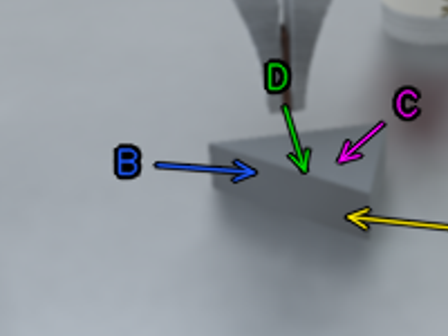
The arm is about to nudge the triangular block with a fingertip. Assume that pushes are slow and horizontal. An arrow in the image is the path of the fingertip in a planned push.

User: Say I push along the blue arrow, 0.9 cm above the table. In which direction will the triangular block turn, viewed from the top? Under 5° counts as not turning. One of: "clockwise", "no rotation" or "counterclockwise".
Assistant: no rotation
